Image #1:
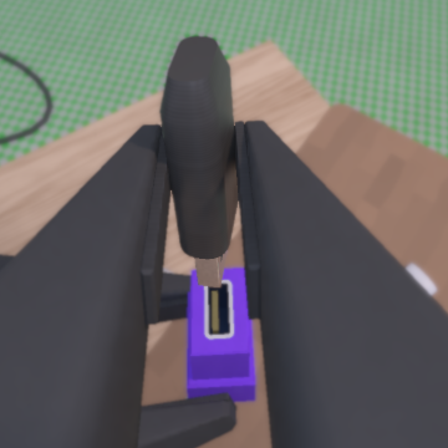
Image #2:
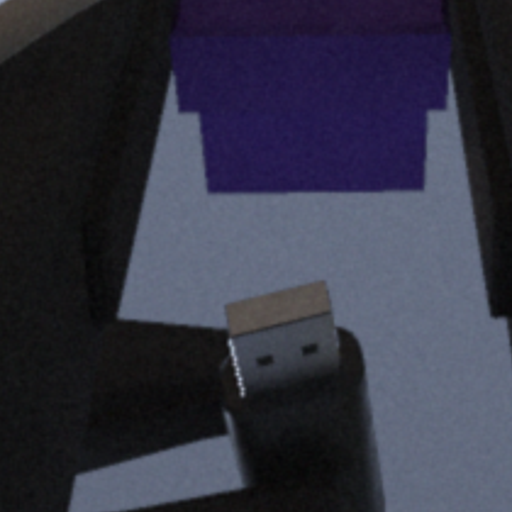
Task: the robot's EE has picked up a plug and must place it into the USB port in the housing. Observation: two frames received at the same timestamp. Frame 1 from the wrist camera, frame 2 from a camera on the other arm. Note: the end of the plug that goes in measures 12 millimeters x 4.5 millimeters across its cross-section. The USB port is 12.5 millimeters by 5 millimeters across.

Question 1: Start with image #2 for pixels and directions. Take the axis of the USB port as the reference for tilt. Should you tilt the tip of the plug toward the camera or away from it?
toward
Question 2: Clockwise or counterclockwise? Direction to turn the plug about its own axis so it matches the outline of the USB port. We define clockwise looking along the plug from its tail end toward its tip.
Counterclockwise
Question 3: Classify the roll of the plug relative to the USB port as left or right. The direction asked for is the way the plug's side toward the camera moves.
Right
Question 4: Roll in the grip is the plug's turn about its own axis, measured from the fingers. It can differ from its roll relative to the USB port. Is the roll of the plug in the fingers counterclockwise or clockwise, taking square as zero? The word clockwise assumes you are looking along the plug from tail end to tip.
Clockwise
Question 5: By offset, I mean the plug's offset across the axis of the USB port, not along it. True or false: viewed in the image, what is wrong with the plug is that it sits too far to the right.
False
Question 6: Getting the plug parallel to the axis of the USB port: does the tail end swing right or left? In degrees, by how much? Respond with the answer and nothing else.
5 deg left
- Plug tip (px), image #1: [214, 260]
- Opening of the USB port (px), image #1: [218, 308]
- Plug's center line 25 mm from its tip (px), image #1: [205, 172]
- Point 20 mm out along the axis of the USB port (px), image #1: [216, 261]
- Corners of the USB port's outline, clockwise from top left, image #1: [207, 283], [228, 283], [230, 334], [208, 335]
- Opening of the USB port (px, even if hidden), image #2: [316, 138]
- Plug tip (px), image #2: [278, 307]
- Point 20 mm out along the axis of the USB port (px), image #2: [320, 258]
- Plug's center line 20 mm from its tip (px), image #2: [298, 407]
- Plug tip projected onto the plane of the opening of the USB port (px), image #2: [267, 141]
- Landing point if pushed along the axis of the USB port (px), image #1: [218, 329]
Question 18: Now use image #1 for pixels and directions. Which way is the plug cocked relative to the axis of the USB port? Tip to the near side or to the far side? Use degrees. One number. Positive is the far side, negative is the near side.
-5
